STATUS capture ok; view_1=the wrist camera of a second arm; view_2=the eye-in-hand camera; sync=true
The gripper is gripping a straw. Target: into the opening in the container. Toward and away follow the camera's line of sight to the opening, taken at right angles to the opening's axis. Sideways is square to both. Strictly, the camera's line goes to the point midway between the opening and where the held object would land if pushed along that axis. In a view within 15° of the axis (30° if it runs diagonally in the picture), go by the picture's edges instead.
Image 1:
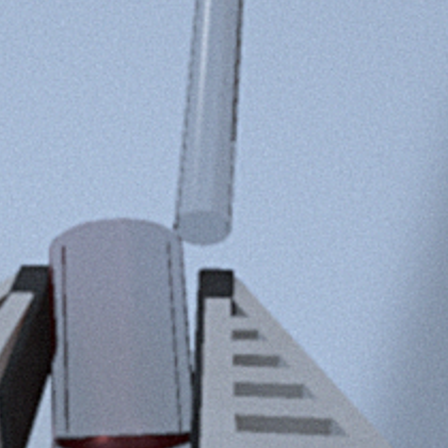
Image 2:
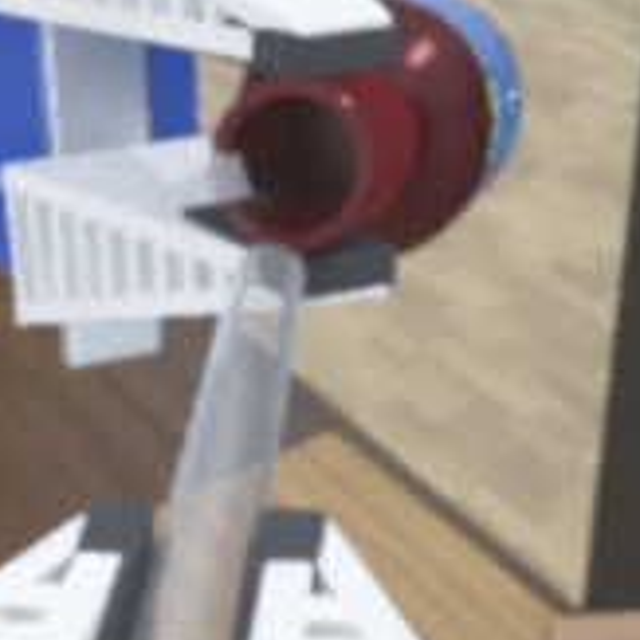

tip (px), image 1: (202, 228)
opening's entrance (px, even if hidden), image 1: (115, 248)
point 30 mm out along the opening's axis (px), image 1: (108, 89)
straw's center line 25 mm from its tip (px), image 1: (210, 109)
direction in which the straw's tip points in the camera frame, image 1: [-0.12, 0.87, -0.49]
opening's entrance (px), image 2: (289, 166)
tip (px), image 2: (269, 279)
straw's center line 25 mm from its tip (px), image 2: (254, 346)
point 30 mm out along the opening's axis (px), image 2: (225, 198)
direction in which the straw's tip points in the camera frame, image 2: [0.13, -0.51, 0.85]
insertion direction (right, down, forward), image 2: [0.30, -0.38, 0.87]
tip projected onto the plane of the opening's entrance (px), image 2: (271, 277)
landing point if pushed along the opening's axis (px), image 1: (202, 235)
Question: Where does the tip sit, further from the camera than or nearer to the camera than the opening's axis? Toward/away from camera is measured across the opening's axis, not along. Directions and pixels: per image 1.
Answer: nearer
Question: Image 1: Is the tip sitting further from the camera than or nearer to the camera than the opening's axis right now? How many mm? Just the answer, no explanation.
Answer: 2.3 mm nearer
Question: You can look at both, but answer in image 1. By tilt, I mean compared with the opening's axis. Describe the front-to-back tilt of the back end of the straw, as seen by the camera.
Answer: Leaning away from the camera
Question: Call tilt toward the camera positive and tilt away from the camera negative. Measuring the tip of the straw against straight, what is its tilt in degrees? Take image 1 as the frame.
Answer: +10°
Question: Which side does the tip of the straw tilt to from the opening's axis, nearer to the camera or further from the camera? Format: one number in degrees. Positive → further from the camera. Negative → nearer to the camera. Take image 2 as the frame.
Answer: +5
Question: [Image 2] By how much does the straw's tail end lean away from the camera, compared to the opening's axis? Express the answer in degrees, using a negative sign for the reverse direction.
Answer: -5
